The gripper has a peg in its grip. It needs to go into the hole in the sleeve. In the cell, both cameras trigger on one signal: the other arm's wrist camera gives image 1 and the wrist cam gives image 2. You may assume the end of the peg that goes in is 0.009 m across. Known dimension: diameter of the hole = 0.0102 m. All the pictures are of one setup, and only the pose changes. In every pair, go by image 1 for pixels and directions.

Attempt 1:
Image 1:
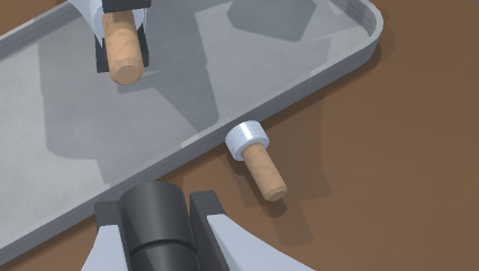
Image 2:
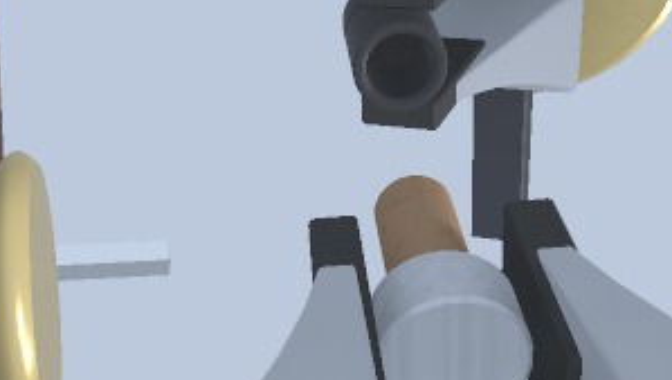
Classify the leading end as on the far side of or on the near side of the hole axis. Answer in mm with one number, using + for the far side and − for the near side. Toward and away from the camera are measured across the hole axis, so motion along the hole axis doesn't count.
3.6

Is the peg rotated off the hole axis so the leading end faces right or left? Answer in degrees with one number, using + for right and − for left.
0

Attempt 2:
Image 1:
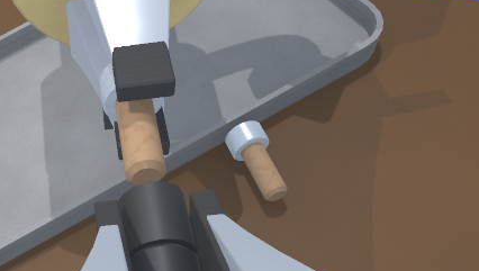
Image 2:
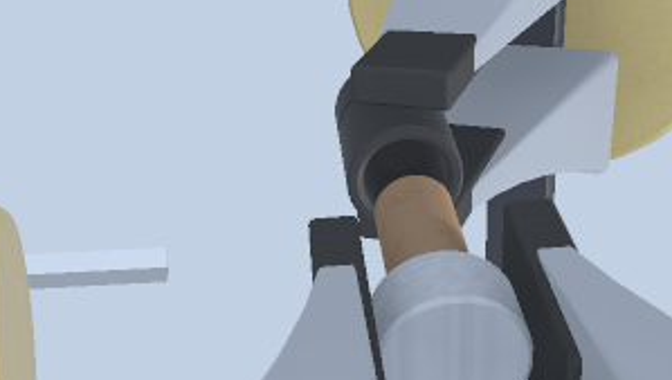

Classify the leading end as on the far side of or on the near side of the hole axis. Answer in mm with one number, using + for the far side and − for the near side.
0.0

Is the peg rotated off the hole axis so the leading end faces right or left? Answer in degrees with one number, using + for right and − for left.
0

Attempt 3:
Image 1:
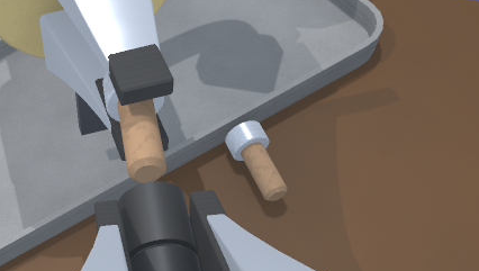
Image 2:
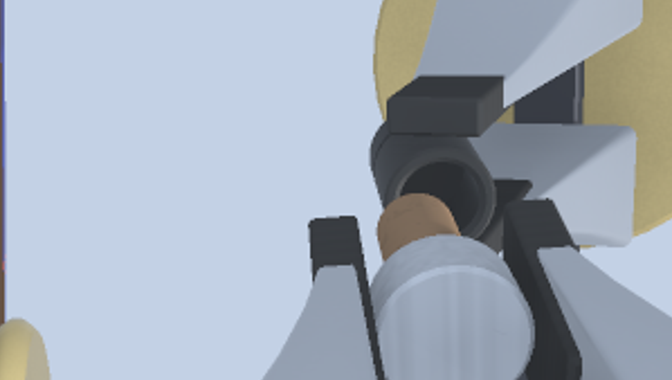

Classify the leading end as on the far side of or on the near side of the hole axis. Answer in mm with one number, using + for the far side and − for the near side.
4.7

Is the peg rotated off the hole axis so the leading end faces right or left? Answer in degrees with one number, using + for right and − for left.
0
